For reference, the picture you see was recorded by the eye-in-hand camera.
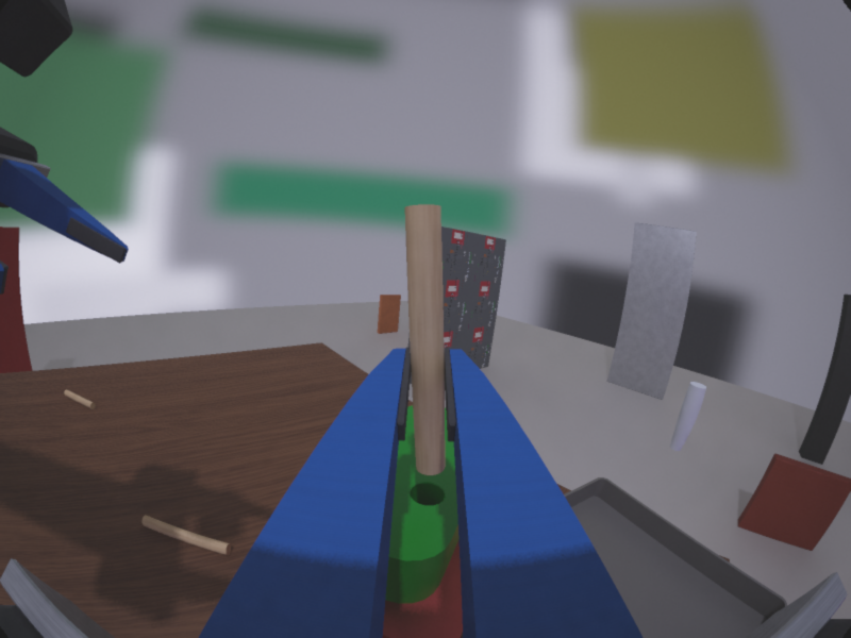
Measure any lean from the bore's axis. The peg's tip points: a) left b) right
b
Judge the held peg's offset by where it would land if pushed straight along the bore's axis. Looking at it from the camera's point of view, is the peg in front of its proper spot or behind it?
front
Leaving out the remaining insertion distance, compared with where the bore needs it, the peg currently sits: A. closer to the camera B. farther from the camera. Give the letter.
A
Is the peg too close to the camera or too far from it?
Too close
